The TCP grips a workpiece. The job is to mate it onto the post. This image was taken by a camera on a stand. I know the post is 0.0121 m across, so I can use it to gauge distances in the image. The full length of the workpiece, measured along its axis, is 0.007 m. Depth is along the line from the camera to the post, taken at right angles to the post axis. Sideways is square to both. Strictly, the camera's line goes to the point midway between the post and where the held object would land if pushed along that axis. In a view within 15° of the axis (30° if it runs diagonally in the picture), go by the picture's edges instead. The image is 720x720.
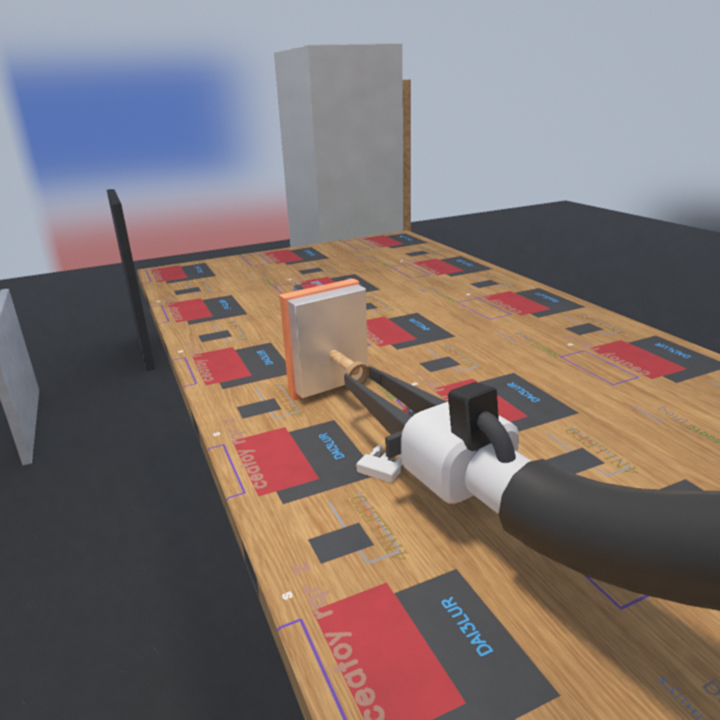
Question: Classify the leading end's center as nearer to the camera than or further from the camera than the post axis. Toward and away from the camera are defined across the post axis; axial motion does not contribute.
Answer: Nearer

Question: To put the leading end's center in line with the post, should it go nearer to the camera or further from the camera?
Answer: Further

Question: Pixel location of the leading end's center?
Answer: (355, 373)

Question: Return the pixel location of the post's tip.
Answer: (355, 370)

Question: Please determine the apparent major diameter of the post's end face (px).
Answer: 11 px

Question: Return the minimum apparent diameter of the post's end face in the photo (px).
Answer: 9 px

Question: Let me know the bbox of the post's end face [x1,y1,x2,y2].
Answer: [350, 364, 360, 375]

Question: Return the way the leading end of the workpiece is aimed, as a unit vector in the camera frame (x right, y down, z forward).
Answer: [-0.55, -0.36, 0.76]

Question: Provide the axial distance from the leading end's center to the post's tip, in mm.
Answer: 9.5 mm

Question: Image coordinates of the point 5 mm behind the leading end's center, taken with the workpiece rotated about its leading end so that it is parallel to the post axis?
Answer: (357, 374)

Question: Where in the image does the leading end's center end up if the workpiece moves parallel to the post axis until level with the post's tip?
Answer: (350, 369)
